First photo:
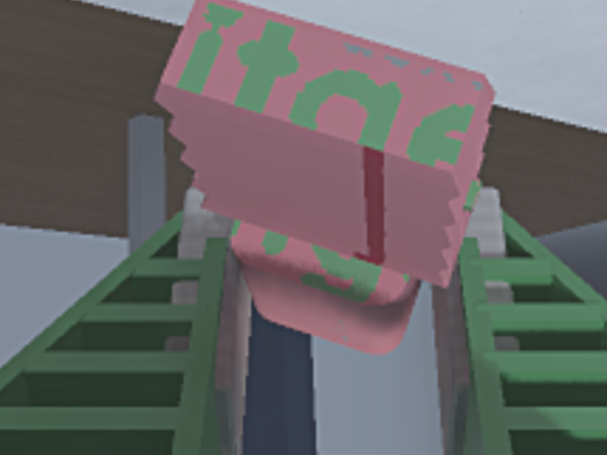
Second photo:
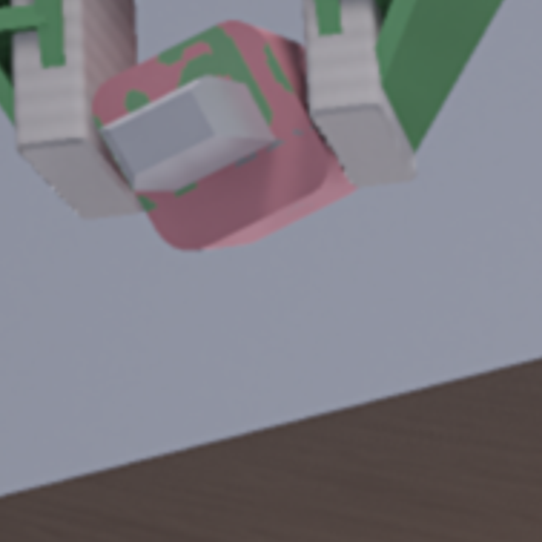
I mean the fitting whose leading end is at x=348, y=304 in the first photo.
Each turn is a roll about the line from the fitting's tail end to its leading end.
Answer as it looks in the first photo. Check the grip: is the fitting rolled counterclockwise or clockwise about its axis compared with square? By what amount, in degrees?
19° clockwise
